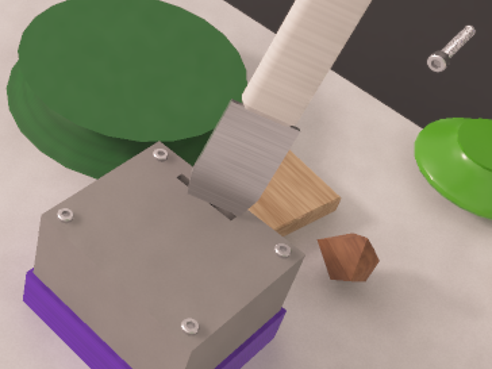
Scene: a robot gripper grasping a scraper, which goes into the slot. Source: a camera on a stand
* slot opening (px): (205, 196)
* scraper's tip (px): (213, 204)
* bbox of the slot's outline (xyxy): [176, 173, 236, 220]
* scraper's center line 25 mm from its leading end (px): (249, 143)
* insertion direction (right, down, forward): [-0.11, 0.74, 0.67]
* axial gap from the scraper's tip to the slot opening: 0.003 m
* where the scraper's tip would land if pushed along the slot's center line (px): (211, 210)
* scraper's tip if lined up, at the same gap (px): (208, 190)

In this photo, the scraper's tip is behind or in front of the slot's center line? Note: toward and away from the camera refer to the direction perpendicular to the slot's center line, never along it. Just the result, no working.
in front

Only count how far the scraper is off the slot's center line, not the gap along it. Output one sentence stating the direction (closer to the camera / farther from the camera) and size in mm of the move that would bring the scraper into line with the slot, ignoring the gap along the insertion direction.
Move it 5 mm farther from the camera.

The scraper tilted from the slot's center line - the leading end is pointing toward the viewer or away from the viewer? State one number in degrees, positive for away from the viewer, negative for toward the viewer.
-18

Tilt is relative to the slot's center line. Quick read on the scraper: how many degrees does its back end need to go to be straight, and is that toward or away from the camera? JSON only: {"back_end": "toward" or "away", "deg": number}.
{"back_end": "toward", "deg": 18}

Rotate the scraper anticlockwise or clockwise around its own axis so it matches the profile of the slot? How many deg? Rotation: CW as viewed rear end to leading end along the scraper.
clockwise, 36 degrees

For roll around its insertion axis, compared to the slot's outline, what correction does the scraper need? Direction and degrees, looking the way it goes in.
Clockwise 36°
